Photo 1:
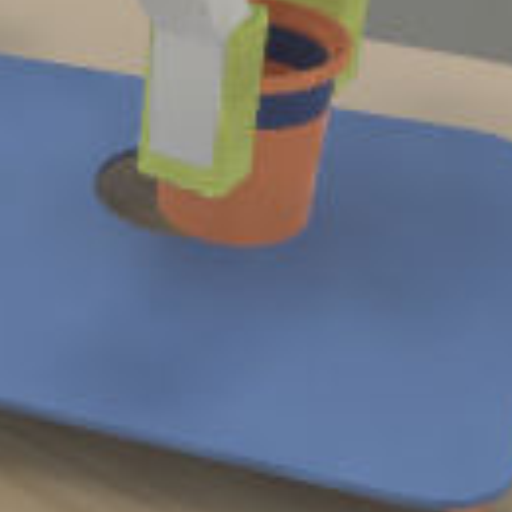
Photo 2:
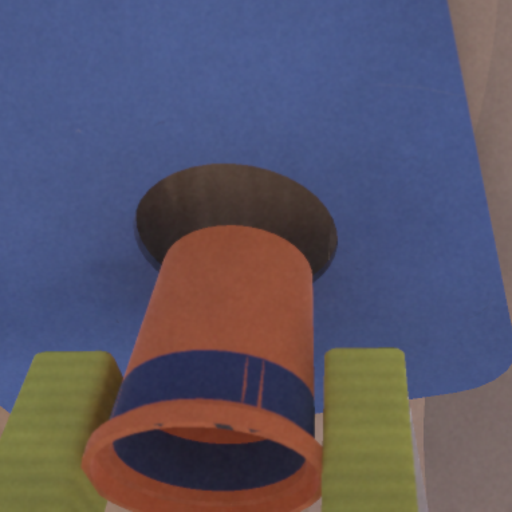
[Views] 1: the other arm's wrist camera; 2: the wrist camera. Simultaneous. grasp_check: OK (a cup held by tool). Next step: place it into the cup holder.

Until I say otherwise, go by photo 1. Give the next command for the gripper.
Shift the cup 7 mm left and 4 mm away from the camera. Then guide it straight in.
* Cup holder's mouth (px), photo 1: [186, 189]
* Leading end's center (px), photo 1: [232, 206]
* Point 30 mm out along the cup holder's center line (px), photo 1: [203, 21]
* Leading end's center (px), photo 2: [238, 276]
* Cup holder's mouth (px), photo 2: [236, 239]
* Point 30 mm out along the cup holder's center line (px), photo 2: [202, 444]
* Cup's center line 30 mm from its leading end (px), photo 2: [207, 477]
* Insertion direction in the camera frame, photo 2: [-0.01, -0.66, 0.75]
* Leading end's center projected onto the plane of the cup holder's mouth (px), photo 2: [238, 275]
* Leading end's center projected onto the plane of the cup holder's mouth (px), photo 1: [231, 207]
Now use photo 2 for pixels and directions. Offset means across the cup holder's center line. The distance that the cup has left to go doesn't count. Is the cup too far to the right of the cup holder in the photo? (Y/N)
Y
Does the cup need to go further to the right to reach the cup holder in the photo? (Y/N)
N
